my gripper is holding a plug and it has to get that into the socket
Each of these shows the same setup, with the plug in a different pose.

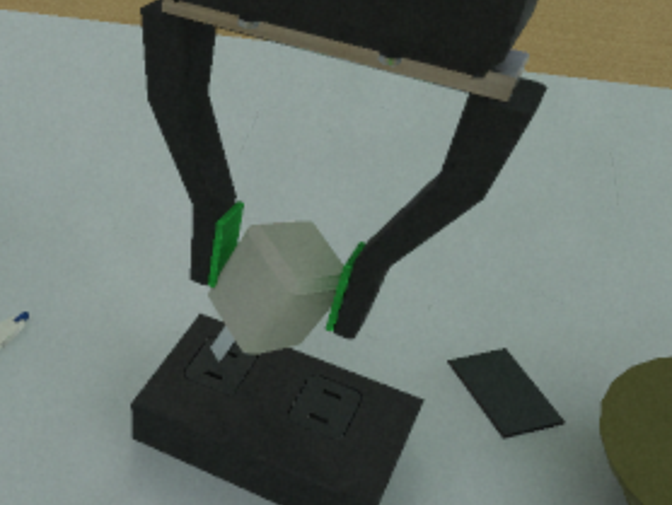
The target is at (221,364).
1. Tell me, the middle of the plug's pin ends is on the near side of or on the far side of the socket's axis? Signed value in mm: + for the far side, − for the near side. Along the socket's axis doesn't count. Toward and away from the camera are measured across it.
-3.8
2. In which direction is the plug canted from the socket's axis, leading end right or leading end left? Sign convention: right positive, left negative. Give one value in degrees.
-21
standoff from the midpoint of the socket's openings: 10.3 mm

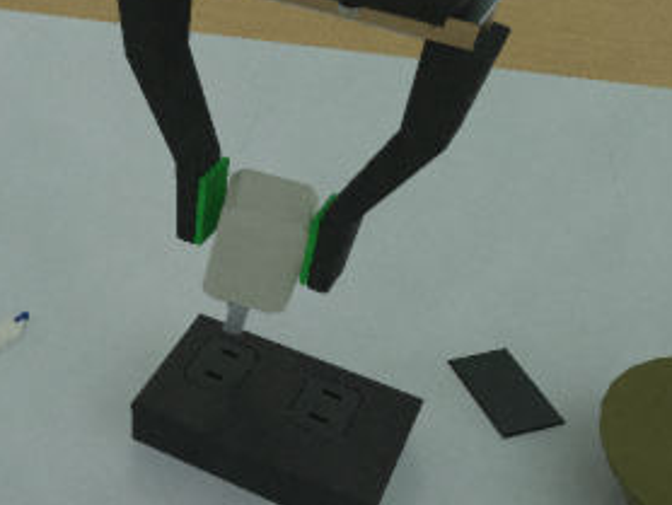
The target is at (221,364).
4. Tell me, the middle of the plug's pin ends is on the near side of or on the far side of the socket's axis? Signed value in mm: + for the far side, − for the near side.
4.0
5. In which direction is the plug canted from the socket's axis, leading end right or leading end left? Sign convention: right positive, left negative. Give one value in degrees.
-8
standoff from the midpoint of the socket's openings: 18.1 mm

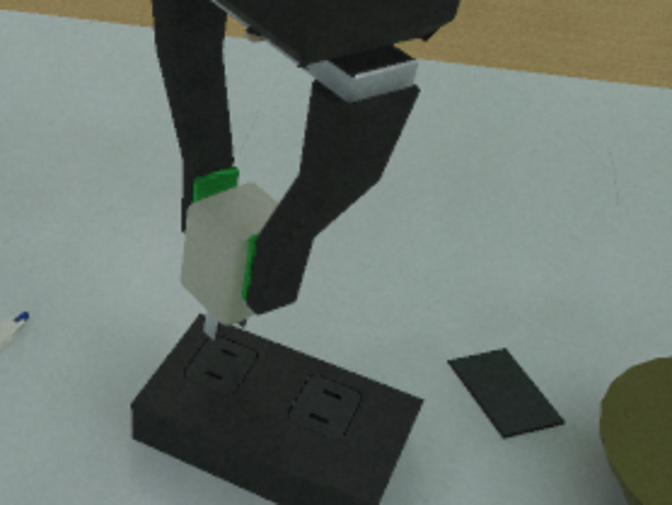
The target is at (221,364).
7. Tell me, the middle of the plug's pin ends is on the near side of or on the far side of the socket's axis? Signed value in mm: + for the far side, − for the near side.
5.9
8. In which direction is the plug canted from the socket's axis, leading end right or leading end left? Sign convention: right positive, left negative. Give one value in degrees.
-3
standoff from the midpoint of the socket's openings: 11.7 mm

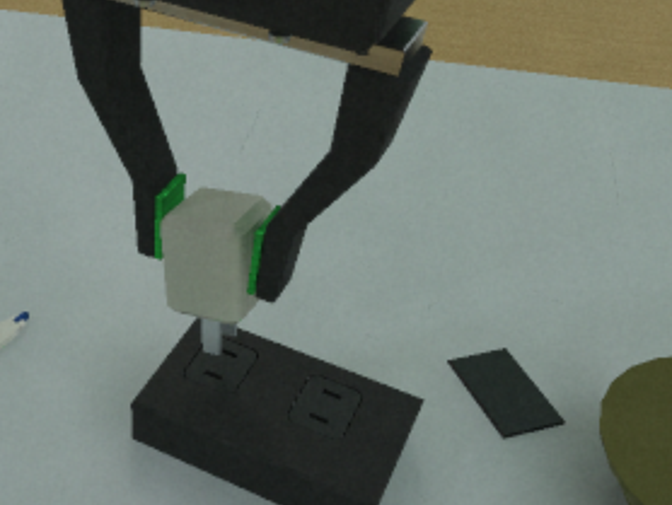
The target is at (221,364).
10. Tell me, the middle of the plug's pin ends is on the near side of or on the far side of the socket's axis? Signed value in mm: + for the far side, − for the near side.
-2.5
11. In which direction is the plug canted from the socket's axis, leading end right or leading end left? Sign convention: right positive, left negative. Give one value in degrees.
7
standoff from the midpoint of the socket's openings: 12.5 mm

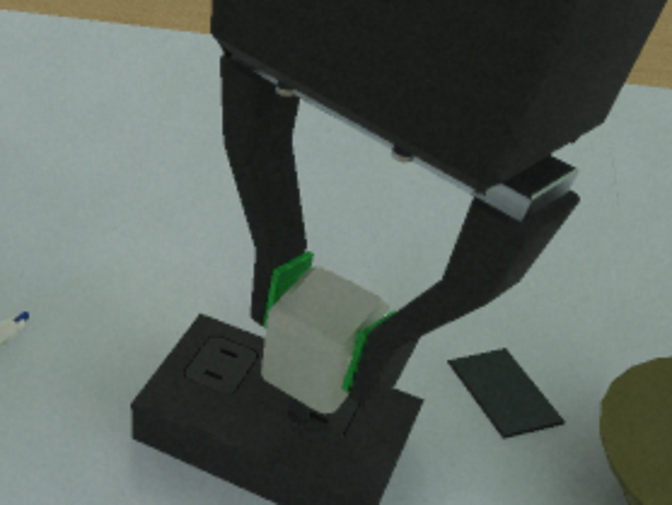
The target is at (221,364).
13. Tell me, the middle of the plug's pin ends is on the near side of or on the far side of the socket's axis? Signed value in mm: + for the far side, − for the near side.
-11.9
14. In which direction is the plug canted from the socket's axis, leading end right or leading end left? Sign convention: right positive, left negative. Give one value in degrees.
2
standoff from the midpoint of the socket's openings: 1.6 mm

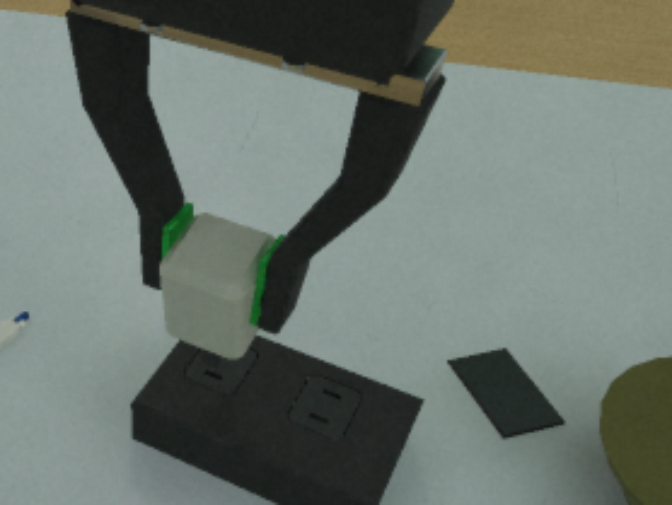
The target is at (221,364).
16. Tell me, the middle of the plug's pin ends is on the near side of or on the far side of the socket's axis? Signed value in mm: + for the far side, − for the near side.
-5.5
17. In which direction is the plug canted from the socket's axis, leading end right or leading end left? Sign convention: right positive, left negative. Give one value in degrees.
4
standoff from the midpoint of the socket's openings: 11.9 mm

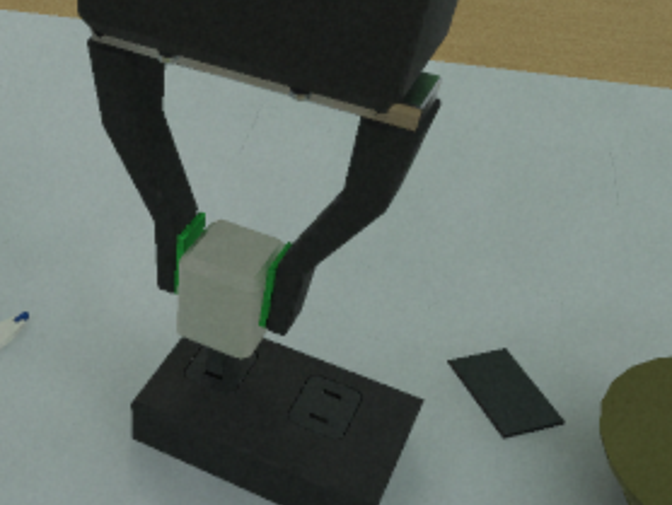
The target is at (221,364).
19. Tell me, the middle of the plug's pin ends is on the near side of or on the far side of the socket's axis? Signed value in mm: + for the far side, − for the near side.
0.0
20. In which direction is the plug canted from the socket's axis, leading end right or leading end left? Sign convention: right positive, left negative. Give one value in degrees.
0
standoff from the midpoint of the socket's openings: 1.5 mm
